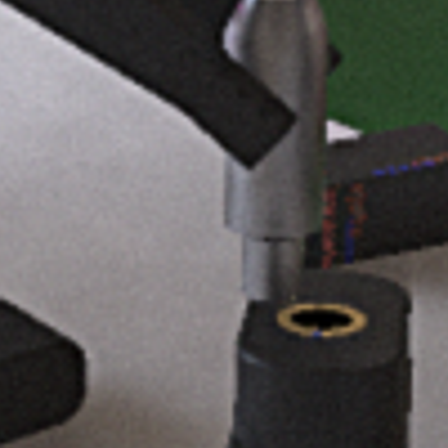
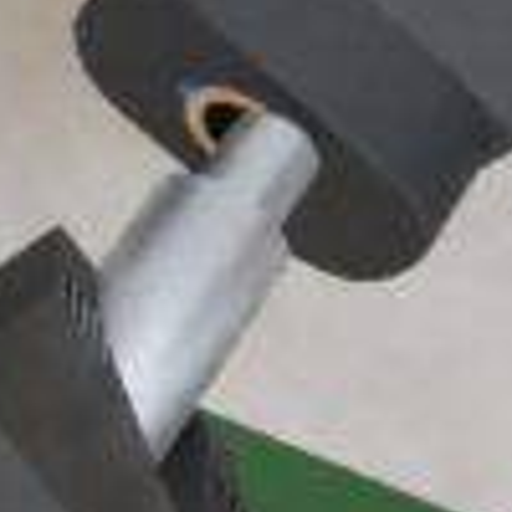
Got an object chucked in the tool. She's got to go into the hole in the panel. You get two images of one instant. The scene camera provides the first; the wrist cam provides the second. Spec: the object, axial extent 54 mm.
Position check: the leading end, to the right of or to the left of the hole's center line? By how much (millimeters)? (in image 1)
Left, 8.6 mm

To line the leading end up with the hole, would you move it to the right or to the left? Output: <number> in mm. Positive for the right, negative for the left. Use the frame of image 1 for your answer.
8.6

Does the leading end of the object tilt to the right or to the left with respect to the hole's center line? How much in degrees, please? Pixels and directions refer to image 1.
0 degrees

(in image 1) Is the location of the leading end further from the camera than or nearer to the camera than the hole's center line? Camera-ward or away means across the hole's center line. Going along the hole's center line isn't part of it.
Further

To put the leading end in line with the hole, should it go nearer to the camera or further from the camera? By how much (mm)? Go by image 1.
Nearer, 3.2 mm
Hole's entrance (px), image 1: (321, 319)
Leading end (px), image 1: (271, 299)
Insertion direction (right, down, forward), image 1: [0.03, 0.93, 0.36]
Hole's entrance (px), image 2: (241, 135)
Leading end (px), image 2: (283, 137)
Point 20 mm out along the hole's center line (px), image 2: (152, 261)
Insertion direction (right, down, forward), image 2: [0.53, -0.75, 0.40]
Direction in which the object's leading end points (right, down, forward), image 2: [0.53, -0.75, 0.40]
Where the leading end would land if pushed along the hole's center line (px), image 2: (293, 123)
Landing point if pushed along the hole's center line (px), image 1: (270, 311)

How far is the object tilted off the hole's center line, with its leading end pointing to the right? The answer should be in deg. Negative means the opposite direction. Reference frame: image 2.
0

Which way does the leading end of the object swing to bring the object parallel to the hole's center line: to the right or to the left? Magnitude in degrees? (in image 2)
0 degrees
